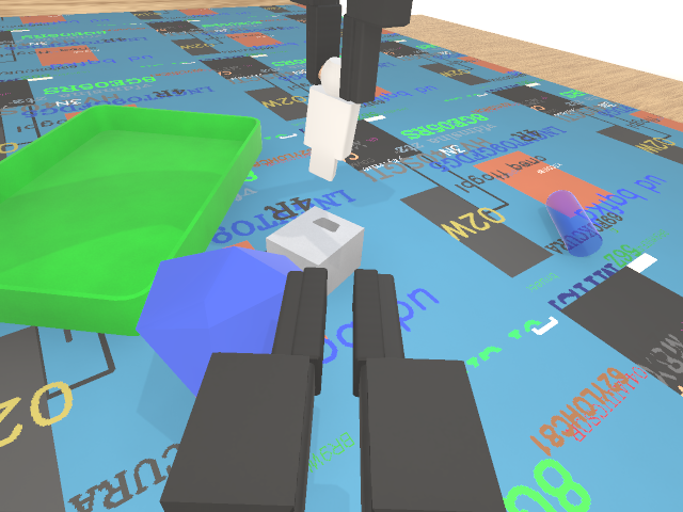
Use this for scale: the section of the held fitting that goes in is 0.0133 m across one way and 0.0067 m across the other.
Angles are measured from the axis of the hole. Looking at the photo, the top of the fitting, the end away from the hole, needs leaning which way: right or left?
left

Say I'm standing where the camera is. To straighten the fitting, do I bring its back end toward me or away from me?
Away

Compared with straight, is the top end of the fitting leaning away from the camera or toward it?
Toward

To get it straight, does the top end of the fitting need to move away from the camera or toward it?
Away

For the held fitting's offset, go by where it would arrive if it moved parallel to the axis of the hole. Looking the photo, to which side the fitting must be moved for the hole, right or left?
Right

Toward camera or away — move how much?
7 mm toward the camera.

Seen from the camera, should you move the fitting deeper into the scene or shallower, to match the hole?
Shallower

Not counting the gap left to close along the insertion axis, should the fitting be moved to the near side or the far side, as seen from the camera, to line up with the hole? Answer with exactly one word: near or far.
near
